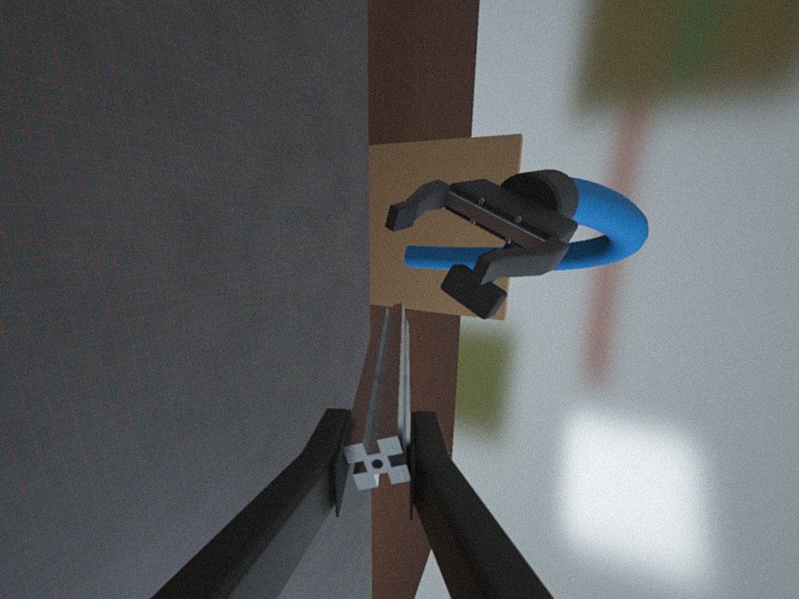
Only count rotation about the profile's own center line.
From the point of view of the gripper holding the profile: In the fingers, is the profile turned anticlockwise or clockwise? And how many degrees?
anticlockwise, 15.7°

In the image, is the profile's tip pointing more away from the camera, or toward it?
away
